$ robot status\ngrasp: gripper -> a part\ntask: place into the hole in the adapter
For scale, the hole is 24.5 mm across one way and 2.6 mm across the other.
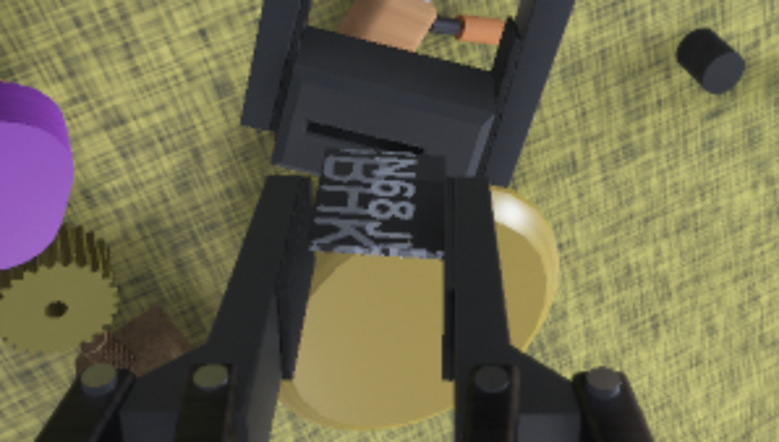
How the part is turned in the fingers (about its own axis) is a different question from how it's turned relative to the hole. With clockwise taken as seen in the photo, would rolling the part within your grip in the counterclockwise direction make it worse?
No

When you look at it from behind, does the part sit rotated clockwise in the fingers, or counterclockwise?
clockwise

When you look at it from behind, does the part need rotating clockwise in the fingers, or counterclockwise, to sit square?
counterclockwise

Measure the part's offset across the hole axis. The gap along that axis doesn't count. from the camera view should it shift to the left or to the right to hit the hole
to the left

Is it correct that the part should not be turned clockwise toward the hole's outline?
No

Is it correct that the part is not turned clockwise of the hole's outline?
Yes

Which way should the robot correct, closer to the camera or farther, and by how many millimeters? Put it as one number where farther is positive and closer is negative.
+1.1 mm

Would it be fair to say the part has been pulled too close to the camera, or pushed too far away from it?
pulled
